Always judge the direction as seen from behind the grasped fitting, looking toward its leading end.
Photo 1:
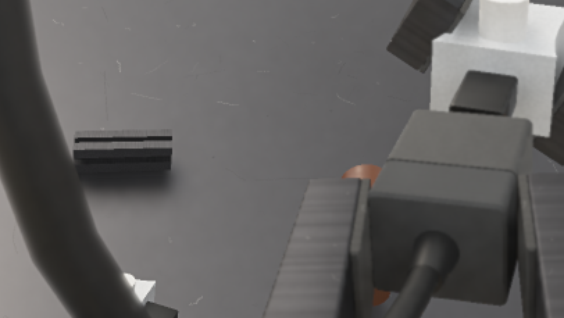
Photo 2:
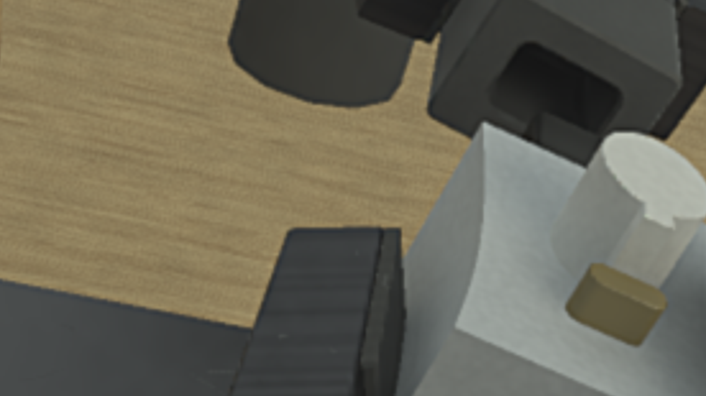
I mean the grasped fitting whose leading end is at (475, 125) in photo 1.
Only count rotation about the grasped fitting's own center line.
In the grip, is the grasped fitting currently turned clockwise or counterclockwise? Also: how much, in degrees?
Clockwise, 29 degrees
